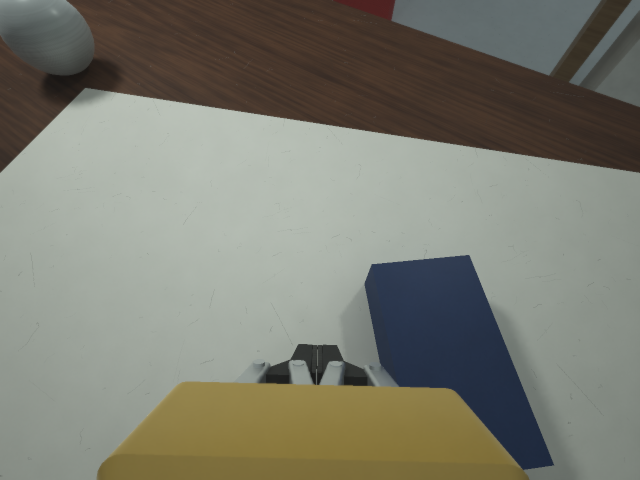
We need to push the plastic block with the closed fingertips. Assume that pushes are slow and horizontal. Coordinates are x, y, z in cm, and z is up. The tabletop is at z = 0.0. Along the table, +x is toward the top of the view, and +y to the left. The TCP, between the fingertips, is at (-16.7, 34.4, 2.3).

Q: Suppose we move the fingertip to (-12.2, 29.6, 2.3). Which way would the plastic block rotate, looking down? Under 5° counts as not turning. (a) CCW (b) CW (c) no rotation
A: b

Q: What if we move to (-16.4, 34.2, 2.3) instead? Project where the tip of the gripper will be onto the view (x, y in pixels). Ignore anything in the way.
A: (319, 362)

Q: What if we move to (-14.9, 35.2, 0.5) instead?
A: (301, 337)
